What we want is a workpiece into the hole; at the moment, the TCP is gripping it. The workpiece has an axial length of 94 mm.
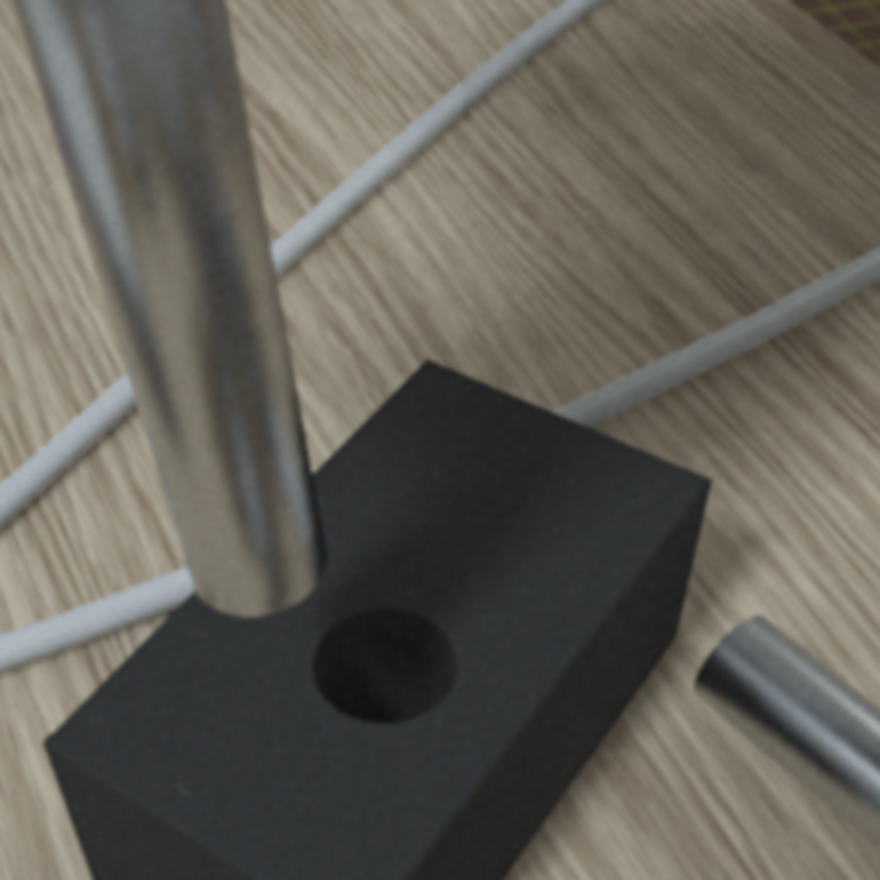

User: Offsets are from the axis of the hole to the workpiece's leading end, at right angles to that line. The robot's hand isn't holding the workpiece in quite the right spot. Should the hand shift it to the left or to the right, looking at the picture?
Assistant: It should shift it to the right.
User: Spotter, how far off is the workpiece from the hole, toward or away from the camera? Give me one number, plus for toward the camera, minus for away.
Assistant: +6 mm
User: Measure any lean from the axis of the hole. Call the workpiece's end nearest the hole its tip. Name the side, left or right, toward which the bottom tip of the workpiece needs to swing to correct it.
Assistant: left
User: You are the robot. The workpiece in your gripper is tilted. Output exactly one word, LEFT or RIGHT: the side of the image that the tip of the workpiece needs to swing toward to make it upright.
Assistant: LEFT
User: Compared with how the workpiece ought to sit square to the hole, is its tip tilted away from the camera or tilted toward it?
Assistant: Away from the camera
